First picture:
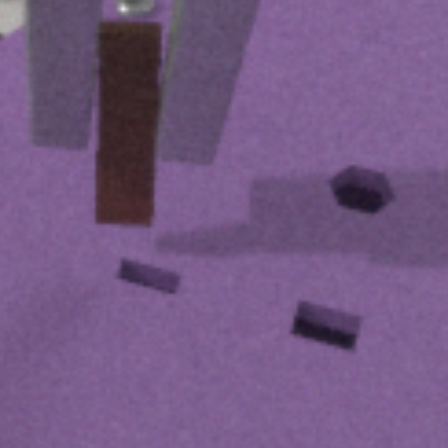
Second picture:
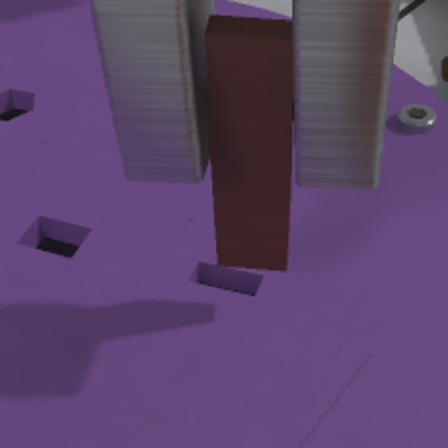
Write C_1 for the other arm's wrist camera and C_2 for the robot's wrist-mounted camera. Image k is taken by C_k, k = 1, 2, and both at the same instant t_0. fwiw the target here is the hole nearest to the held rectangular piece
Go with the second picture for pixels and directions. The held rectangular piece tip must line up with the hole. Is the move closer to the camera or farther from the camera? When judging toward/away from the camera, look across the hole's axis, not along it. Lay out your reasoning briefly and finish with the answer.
The second picture: tip at (253, 259), hole at (226, 278)
The first picture: tip at (124, 218), hole at (148, 276)
Let g be the gap along the axis, d the offset away from the second picture's camera, and s the offset to the right in the second picture
s ≈ 3.2 mm
In the second picture it looks 1.8 mm out along the axis: 0.7 g + 0.71 d - 0.02 s = 1.8
In the first picture it looks 7.0 mm out along the axis: 0.63 g - 0.76 d - 0.16 s = 7.0
Solving: g = 6.9 mm, d = -4.2 mm
Final answer: farther
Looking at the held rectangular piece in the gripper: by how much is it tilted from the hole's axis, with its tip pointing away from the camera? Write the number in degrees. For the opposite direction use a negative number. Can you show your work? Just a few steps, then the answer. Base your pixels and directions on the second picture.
If it were straight, the held rectangular piece would be seen about 46° from end-on
It's seen about 38° from end-on
Its tail end leans 46 - 38 = 8° closer to the camera, so its tip points farther from the camera
Final answer: +8
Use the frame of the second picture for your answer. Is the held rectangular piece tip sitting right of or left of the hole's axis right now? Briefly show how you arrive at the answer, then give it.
Tip at (253, 259), hole at (226, 278)
Gap along the axis ≈ 6.8 mm
Pushed straight in, it lands at (256, 302)
Its miss has a component of 28.0 px right
Scale that way ≈ 8.76 px/mm
Offset = 28.0 / 8.76 = 3.2 mm
Final answer: right
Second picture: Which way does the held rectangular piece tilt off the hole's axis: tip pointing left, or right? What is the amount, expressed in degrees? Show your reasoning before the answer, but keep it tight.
Tip at (253, 259)
30 mm back along its center line: (251, 27)
If it were straight, that would be at (242, 4)
The difference has a component of 7.2 px right
At about 11.89 px/mm, that's 7.2 / 11.89 = 0.6 mm
Its tail end leans asin(0.6 / 30) = 1° that way, so its tip points left
Final answer: 1 degree left
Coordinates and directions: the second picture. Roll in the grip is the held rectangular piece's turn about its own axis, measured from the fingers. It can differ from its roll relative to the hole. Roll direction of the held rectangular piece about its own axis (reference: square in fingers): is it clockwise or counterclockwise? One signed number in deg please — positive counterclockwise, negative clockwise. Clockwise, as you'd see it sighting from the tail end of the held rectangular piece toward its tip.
0
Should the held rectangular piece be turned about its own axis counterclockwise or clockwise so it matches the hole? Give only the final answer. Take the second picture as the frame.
clockwise
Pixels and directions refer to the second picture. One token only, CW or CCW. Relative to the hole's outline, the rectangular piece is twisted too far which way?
CCW
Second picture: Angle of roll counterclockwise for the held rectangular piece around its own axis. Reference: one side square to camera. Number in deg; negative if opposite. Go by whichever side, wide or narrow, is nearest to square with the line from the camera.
-7
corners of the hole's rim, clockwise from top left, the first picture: (122, 258), (183, 274), (176, 294), (114, 277)
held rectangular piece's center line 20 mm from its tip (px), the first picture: (128, 95)
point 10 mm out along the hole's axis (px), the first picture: (154, 225)
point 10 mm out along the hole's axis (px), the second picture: (220, 213)
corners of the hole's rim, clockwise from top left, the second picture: (198, 261), (264, 275), (255, 296), (188, 281)
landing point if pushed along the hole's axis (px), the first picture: (121, 252)
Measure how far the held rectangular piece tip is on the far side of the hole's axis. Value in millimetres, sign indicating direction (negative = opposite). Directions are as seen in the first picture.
+3.4
